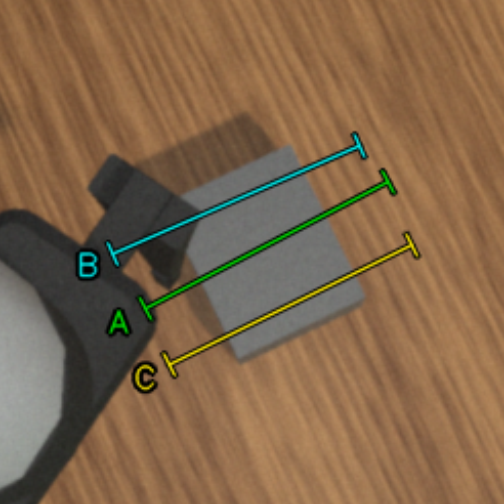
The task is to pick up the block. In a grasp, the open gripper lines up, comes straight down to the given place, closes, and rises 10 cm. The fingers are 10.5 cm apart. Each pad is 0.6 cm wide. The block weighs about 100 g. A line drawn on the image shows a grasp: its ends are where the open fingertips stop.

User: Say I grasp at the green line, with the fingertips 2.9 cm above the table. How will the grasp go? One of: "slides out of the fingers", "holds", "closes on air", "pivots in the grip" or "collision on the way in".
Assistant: holds
